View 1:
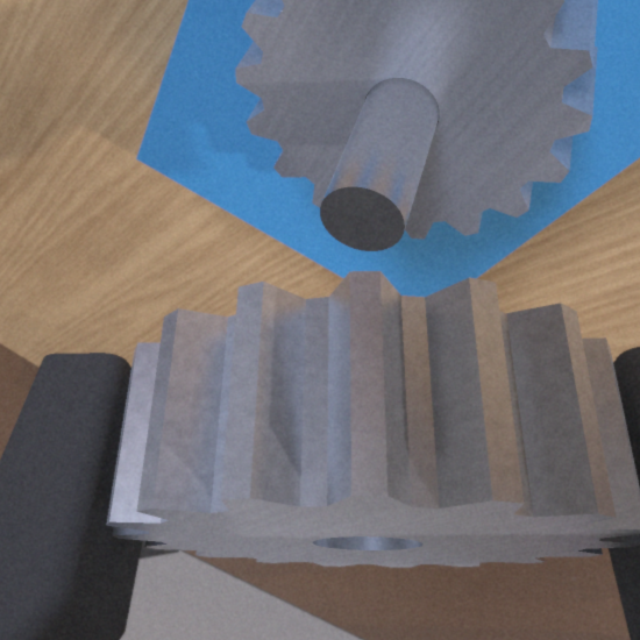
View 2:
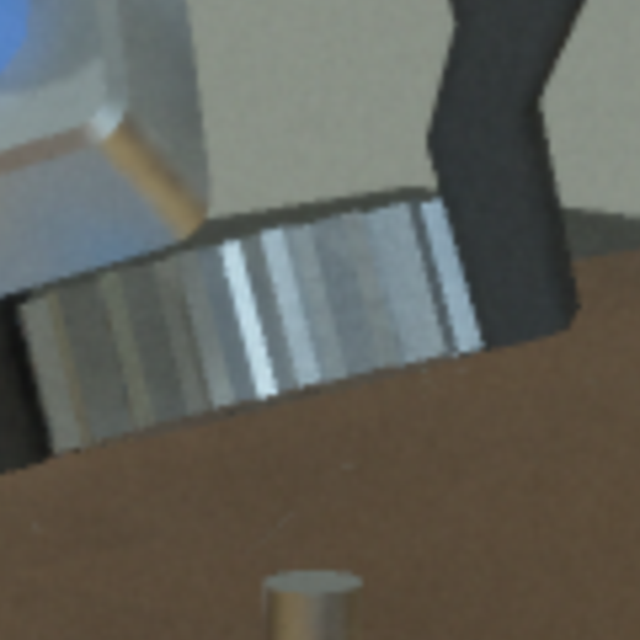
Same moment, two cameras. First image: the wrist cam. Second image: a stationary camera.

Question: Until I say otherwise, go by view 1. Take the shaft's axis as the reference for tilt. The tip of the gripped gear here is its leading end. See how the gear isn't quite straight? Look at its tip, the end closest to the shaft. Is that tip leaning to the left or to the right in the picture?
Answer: Left
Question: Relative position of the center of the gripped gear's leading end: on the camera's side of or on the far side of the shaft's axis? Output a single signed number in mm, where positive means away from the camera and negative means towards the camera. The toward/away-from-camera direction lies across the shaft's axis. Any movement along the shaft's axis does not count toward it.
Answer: 5.3
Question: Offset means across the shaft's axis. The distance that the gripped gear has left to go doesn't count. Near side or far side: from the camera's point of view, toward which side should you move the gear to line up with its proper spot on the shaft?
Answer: Near side
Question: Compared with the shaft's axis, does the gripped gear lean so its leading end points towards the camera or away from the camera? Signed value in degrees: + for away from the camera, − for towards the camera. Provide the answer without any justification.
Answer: -8
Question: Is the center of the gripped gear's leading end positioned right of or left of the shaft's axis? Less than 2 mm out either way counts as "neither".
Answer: Right
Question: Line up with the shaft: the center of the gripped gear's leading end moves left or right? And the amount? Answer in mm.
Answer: Left, 6.3 mm
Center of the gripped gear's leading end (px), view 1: x=364, y=385
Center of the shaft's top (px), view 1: x=361, y=220
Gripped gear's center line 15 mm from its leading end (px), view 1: x=367, y=525
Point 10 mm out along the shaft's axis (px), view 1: x=339, y=281
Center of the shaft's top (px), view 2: x=312, y=581
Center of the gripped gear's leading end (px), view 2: x=272, y=401
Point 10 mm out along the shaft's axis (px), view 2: x=311, y=492
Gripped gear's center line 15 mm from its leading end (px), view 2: x=238, y=270
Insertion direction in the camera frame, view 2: [0.04, 0.99, 0.15]
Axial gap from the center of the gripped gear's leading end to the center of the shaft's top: 18.8 mm
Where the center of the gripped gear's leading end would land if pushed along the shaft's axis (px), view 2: x=275, y=567
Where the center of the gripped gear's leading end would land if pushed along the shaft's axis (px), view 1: x=400, y=263
